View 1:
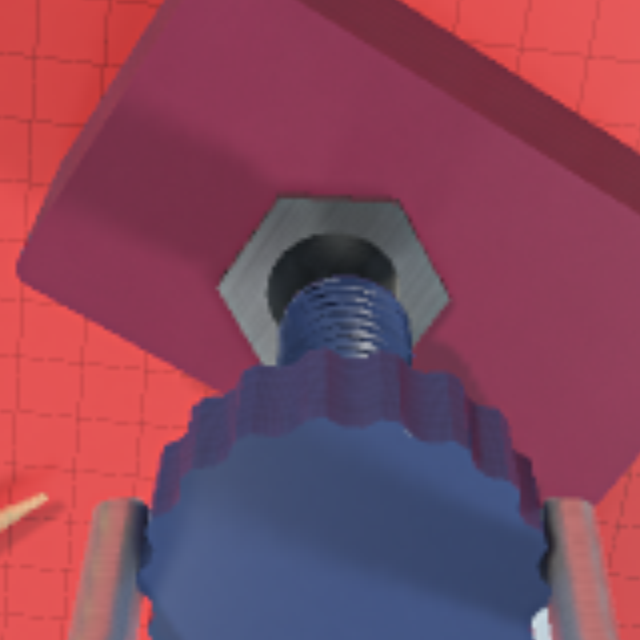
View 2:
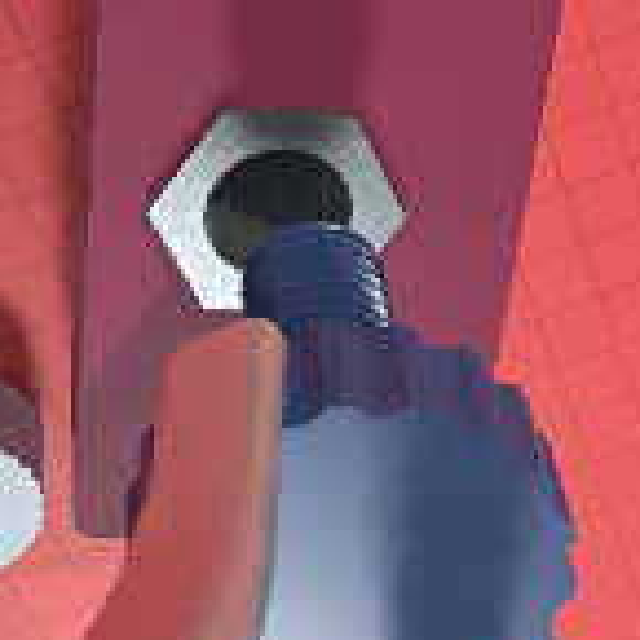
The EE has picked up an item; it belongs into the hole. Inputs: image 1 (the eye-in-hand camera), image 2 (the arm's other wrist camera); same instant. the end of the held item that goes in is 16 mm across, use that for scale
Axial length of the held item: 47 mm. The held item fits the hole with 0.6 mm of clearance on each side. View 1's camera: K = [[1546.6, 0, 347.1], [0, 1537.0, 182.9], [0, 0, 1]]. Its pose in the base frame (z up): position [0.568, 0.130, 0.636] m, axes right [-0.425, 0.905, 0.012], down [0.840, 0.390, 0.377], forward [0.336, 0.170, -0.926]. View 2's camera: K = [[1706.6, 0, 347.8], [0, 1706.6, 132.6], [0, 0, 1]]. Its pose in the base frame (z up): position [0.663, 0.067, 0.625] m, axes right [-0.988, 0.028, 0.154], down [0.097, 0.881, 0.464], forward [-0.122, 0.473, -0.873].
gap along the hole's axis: 13.2 mm
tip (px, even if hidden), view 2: (311, 279)
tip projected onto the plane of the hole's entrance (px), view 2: (296, 217)
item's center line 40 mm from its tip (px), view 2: (347, 533)
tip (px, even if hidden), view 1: (345, 330)
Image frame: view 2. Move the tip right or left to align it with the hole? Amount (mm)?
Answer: left, 1.9 mm
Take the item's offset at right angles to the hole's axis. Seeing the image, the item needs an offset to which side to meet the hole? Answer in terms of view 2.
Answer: The left
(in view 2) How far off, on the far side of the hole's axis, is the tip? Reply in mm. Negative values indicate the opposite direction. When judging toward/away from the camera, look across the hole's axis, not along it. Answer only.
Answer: 0.8
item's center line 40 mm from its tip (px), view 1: (344, 542)
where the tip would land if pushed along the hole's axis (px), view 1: (343, 282)
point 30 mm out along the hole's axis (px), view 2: (314, 368)
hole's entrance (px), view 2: (278, 215)
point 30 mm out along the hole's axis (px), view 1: (334, 413)
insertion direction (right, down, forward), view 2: [-0.15, -0.46, 0.87]
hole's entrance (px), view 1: (333, 293)
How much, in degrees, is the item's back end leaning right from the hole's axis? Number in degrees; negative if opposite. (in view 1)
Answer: -1
